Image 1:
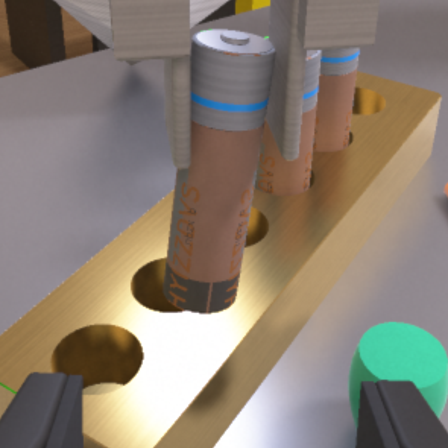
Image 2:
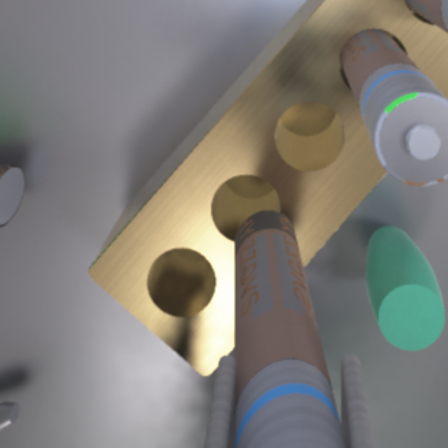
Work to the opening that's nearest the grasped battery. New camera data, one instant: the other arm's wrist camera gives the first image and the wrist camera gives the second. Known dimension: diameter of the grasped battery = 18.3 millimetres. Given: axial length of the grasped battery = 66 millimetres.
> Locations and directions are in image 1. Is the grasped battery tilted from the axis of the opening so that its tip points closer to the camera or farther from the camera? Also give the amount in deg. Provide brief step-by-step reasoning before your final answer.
Tip at (199, 292)
50 mm back along its center line: (225, 105)
If it were straight, that would be at (199, 117)
The difference has a component of 14.7 px farther from the camera
At about 2.26 px/mm, that's 14.7 / 2.26 = 6.5 mm
Its tail end leans asin(6.5 / 50) = 7° that way, so its tip points closer to the camera
So: 7 deg closer
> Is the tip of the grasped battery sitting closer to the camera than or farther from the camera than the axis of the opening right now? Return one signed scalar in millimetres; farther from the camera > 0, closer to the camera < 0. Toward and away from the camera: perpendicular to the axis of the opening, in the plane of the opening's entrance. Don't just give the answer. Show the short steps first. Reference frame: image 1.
Image 1: tip at (199, 292), opening at (171, 284)
Image 2: tip at (265, 242), opening at (245, 209)
Let g be the gap along the axis, d the offset away from image 1's camera, and s the offset to the right in image 1
s ≈ 7.0 mm
In image 1 it looks -2.3 mm out along the axis: 0.74 g + 0.67 d - 0.02 s = -2.3
In image 2 it looks 7.2 mm out along the axis: 0.58 g - 0.82 d - 0.03 s = 7.2
Solving: g = 3.2 mm, d = -6.8 mm
So: -6.8
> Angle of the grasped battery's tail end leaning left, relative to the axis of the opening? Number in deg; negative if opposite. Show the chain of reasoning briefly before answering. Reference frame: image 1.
Tip at (199, 292)
50 mm back along its center line: (225, 105)
If it were straight, that would be at (199, 117)
The difference has a component of 27.2 px right
At about 4.58 px/mm, that's 27.2 / 4.58 = 5.9 mm
Its tail end leans asin(5.9 / 50) = 7° that way, so its tip points left
So: -7
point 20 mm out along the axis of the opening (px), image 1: (170, 221)
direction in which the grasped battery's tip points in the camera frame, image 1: [-0.12, 0.91, 0.39]
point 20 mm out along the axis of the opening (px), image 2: (237, 264)
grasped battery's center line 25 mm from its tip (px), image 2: (273, 311)
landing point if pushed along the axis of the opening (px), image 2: (266, 234)
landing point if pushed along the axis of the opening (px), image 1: (199, 302)
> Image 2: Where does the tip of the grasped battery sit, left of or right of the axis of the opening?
right
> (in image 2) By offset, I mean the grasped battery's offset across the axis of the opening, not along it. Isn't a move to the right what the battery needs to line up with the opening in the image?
No
